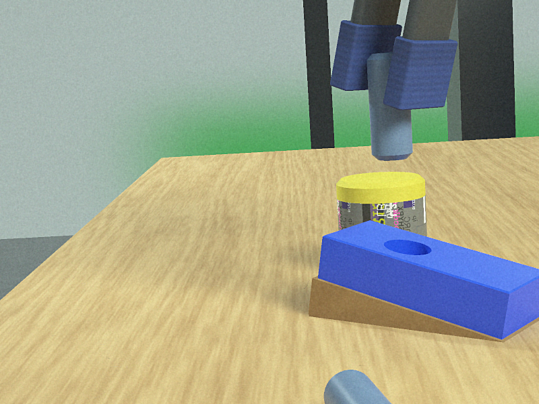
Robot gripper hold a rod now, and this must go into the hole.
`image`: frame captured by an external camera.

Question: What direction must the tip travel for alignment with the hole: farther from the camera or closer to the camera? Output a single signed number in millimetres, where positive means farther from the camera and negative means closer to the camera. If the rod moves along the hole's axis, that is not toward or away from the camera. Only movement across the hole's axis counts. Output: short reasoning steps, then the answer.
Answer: Tip at (392, 158), hole at (407, 247)
Gap along the axis ≈ 34.9 mm
Pushed straight in, it lands at (380, 253)
Its miss has a component of 9.4 px closer to the camera
Scale that way ≈ 0.82 px/mm
Offset = 9.4 / 0.82 = 11.5 mm
So: 11.5

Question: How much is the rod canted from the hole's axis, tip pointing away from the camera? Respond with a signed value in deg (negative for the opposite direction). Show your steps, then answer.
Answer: If it were straight, the rod would be seen about 77° from end-on
It's seen about 83° from end-on
Its rear end leans 83 - 77 = 6° farther from the camera, so its tip points closer to the camera
So: -6

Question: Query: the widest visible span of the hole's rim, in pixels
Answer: 48

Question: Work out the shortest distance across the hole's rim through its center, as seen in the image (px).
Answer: 14

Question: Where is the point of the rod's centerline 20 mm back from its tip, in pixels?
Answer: (389, 101)

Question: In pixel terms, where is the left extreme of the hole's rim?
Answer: (383, 244)

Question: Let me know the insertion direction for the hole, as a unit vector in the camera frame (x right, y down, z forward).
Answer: [-0.09, 0.96, 0.27]

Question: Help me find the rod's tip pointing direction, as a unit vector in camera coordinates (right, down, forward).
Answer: [0.07, 0.99, 0.15]

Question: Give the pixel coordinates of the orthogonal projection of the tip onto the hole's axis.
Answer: (420, 155)

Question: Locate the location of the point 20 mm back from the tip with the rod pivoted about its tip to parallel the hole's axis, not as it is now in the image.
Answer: (399, 102)
